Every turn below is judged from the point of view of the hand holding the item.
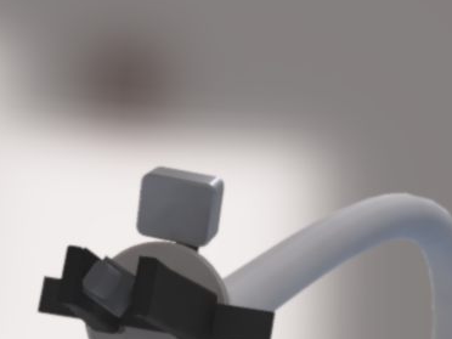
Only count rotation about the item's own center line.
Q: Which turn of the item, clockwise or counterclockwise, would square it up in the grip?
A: clockwise

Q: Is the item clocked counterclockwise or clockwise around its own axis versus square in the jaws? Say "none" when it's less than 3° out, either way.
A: counterclockwise
